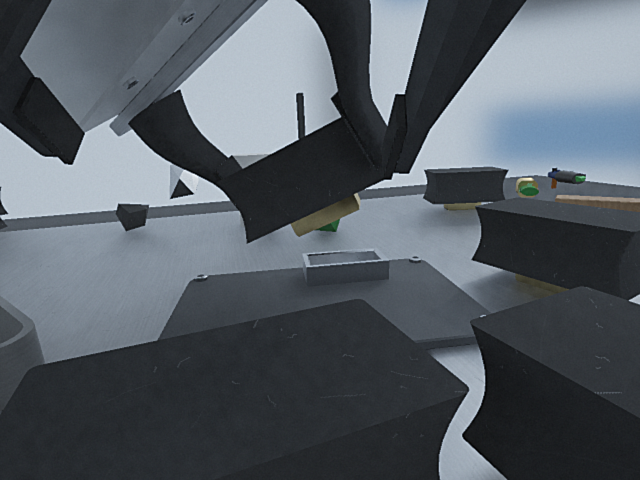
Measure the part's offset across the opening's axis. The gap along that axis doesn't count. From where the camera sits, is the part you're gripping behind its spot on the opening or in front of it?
In front
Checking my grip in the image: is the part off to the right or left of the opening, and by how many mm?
Left, 5.3 mm
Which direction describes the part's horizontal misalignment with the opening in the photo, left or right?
Left
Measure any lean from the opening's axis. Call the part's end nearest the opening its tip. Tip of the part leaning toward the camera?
Yes
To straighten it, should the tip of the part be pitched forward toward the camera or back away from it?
The tip should be pitched back away from the camera.
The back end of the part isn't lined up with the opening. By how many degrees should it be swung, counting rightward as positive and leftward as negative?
+24°
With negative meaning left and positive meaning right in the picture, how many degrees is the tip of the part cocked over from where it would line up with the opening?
24°
